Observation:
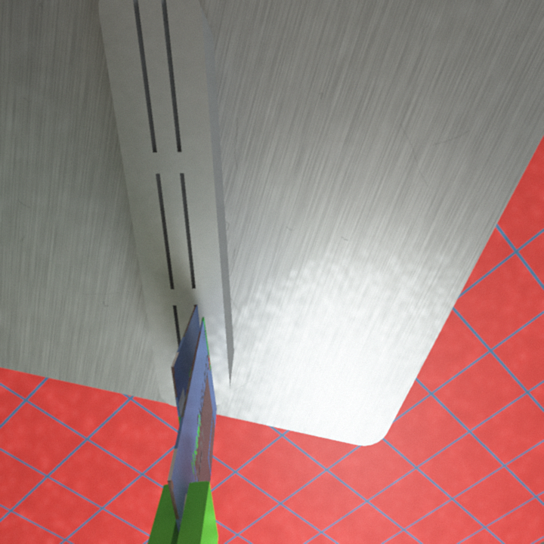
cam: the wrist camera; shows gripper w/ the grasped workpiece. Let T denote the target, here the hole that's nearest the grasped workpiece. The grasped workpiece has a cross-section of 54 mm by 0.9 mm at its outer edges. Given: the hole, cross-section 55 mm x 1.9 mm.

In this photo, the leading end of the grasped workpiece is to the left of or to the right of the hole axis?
right

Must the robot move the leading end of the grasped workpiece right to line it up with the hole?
no

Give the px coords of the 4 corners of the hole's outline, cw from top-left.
[172, 306], [176, 306], [187, 394], [184, 394]

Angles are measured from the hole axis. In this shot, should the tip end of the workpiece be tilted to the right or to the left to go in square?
It should be tilted to the right.

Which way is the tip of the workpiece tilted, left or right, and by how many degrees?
Left, 3 degrees

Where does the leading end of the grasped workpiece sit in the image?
[210, 365]

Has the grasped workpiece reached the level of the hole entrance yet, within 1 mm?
no

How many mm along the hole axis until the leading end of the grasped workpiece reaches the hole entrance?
12 mm

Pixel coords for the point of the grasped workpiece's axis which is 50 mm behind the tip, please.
[199, 446]

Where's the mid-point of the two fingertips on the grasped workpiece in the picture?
[192, 507]

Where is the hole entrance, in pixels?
[180, 352]

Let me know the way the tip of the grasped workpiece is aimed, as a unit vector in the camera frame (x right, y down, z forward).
[-0.08, -0.35, 0.93]

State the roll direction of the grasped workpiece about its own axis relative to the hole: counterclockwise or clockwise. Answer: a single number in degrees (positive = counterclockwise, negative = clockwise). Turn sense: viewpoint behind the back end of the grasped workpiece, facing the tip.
2

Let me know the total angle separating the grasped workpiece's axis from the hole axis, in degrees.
3 degrees
